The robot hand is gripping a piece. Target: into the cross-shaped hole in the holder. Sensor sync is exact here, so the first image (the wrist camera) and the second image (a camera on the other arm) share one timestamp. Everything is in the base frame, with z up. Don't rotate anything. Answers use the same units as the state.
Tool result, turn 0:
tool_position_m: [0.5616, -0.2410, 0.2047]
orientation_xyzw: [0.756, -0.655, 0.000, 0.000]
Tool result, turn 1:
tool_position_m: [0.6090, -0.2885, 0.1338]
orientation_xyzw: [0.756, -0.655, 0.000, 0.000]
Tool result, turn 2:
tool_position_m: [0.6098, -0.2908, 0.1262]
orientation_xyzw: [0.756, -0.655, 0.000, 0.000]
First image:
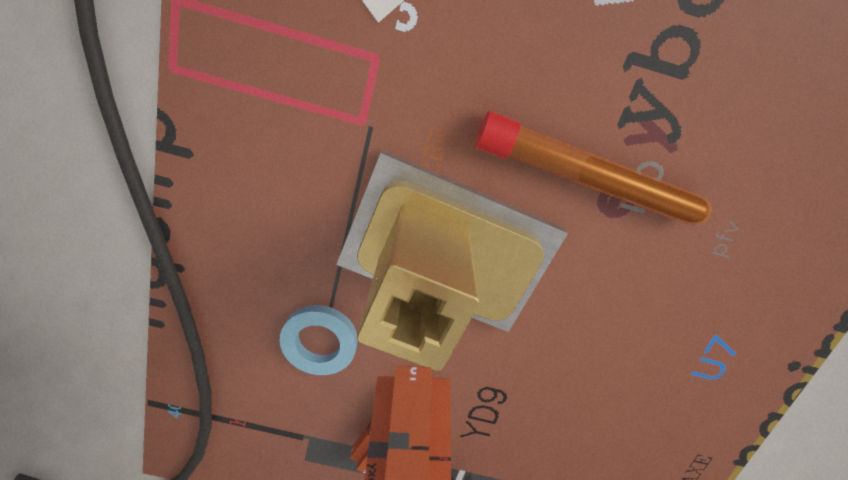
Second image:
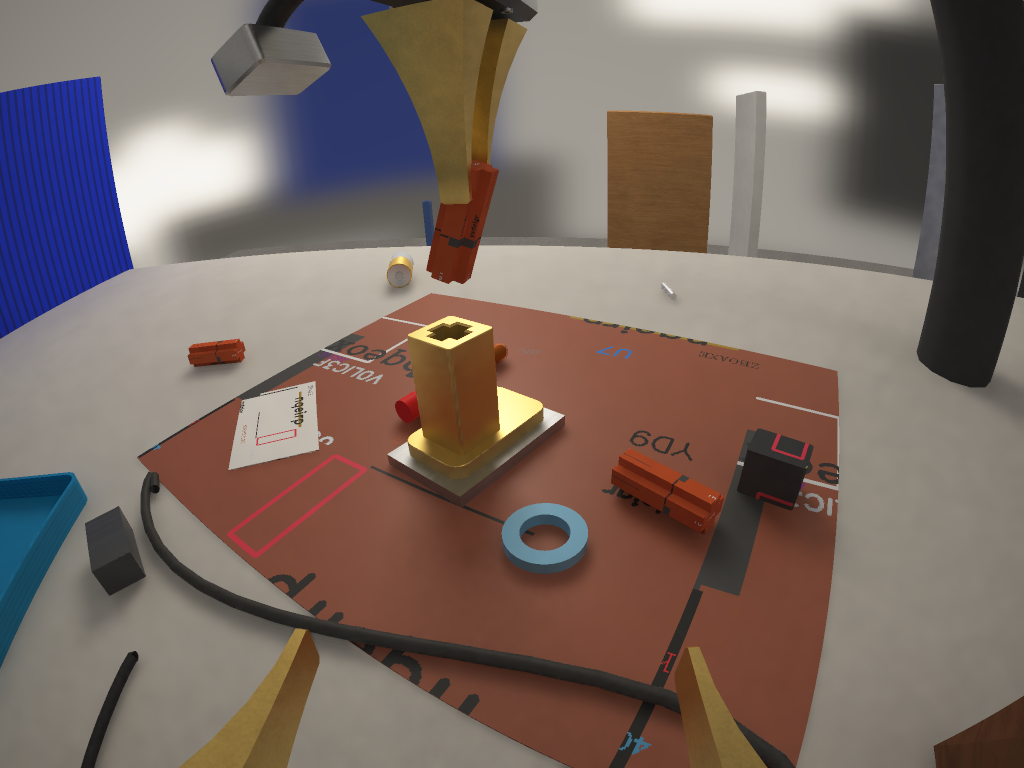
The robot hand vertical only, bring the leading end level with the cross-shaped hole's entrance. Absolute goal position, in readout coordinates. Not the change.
[0.6098, -0.2908, 0.1005]

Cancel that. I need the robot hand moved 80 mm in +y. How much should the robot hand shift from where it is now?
[0.0000, 0.0800, 0.0000]

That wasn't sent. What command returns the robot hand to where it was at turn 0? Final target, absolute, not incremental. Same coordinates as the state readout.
[0.5616, -0.2410, 0.2047]
